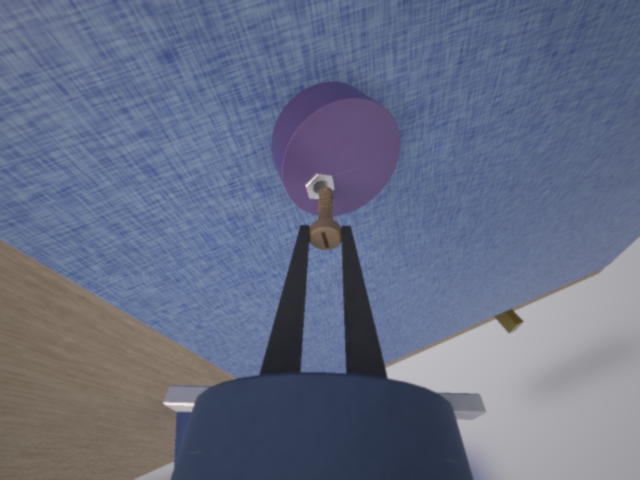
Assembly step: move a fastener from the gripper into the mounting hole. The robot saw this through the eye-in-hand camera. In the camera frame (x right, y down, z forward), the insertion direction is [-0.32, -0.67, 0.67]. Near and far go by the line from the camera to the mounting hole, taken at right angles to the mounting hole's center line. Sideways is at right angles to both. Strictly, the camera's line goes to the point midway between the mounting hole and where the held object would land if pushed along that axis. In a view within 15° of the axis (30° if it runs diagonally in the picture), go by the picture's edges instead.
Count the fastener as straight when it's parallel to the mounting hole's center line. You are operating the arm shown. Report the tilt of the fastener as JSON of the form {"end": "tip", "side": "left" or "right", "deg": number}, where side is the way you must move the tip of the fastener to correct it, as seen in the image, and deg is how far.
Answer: {"end": "tip", "side": "left", "deg": 18}

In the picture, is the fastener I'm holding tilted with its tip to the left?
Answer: No

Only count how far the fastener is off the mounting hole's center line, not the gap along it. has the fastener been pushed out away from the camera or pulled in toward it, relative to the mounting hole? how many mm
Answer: pushed out away from the camera, 2.9 mm

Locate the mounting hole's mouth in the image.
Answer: (320, 187)

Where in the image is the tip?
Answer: (326, 192)

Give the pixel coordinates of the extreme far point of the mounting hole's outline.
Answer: (324, 192)

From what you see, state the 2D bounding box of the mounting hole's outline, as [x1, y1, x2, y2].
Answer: [313, 180, 328, 194]

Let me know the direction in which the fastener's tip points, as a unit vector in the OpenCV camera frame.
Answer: [0.03, -0.71, 0.70]

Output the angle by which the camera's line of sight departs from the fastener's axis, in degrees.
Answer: 35

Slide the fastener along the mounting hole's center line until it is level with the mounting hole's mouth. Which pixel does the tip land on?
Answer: (324, 189)

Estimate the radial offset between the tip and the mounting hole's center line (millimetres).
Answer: 3.2
